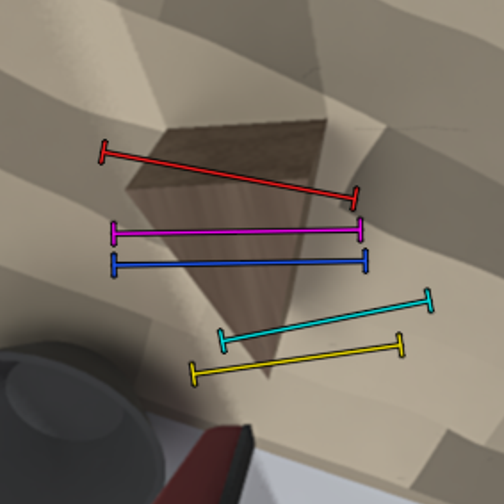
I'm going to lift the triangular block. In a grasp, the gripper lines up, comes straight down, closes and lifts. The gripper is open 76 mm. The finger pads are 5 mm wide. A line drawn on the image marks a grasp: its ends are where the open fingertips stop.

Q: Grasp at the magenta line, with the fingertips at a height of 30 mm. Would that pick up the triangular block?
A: Yes
